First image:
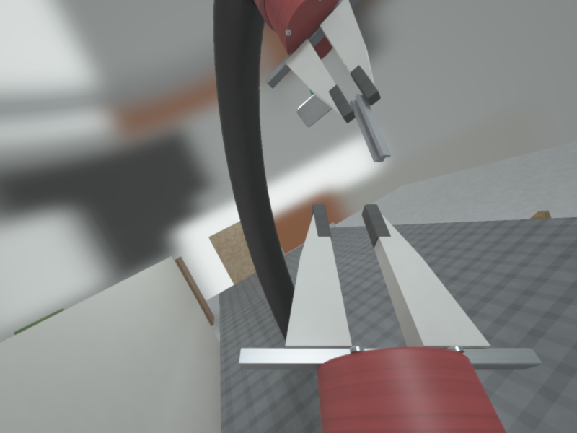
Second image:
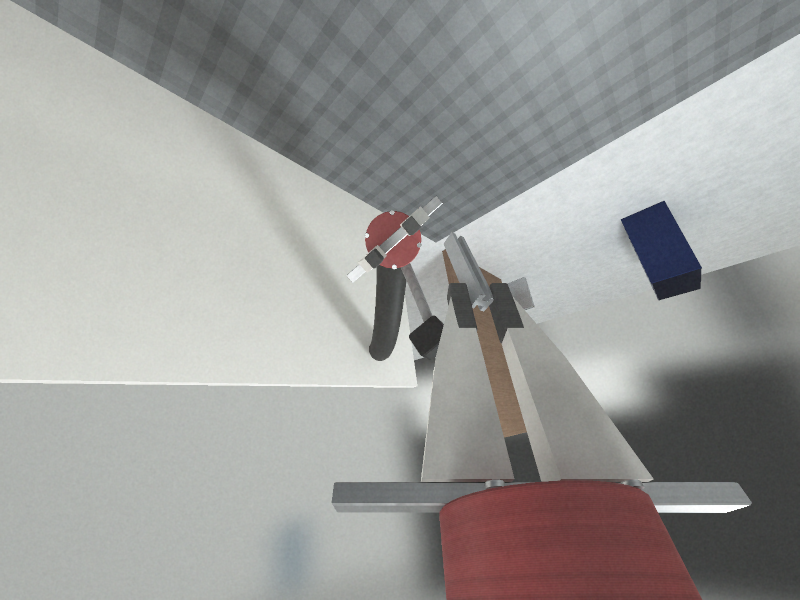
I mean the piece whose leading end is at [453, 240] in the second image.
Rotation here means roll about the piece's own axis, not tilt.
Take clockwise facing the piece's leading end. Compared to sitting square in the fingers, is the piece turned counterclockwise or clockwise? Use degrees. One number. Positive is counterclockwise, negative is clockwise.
27
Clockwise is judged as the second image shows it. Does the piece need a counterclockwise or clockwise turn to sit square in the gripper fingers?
Counterclockwise
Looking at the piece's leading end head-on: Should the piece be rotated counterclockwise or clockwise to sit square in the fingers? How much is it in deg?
Clockwise, 27°
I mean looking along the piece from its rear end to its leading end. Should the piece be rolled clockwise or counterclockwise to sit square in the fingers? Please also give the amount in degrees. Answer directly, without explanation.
Counterclockwise, 27°
